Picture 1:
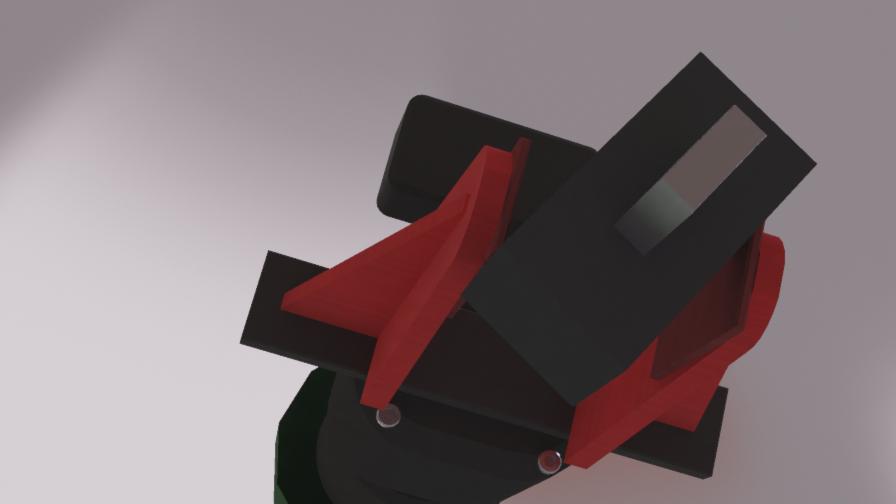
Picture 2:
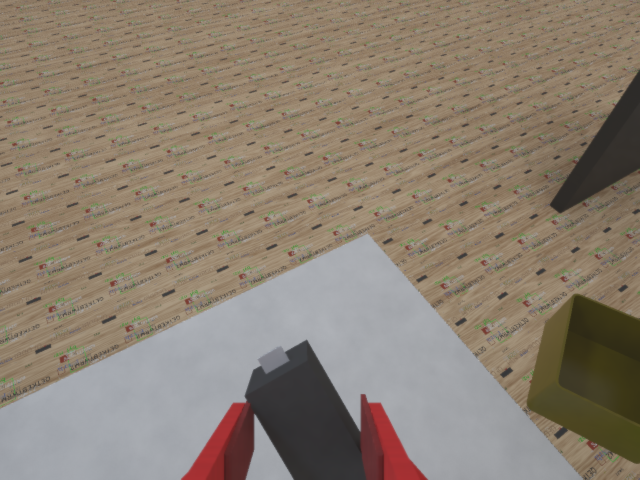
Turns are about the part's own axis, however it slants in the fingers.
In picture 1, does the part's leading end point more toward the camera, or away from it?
Toward
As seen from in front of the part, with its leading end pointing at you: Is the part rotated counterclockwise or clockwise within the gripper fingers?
Clockwise
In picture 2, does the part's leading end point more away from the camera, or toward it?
Away
